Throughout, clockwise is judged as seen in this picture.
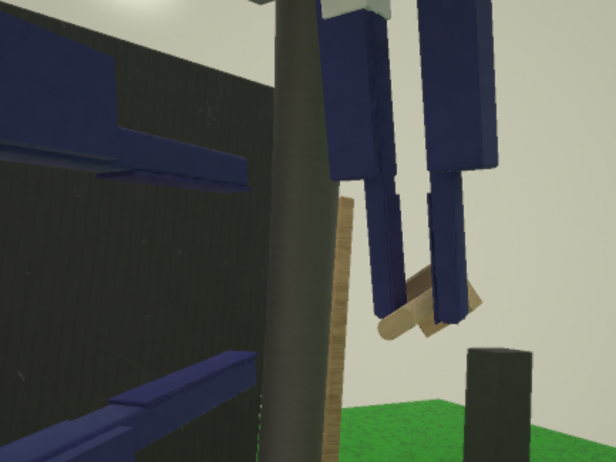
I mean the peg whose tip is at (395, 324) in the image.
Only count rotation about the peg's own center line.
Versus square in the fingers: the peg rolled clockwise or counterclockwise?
Counterclockwise
